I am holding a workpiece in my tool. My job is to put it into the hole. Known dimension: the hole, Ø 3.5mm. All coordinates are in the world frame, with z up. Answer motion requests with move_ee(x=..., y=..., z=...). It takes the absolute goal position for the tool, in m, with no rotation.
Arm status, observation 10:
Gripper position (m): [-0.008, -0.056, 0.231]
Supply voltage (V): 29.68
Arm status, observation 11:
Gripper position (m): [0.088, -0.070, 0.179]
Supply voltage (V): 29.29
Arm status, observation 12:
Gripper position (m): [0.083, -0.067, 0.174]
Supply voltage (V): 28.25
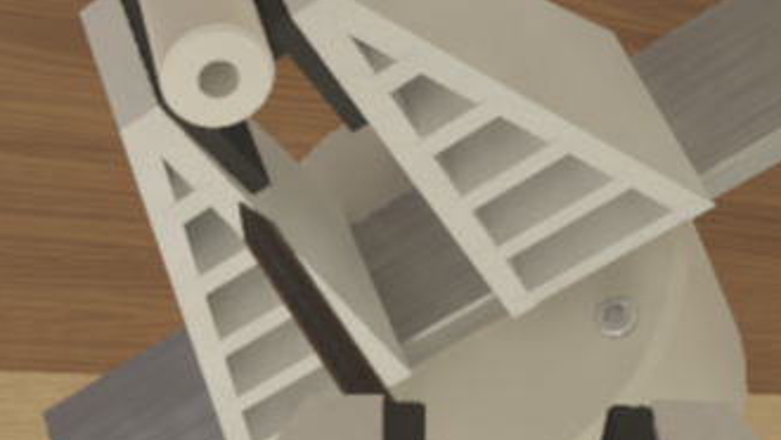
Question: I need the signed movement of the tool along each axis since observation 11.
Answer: [-0.005, 0.003, -0.005]
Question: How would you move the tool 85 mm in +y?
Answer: move_ee(x=0.083, y=0.018, z=0.174)
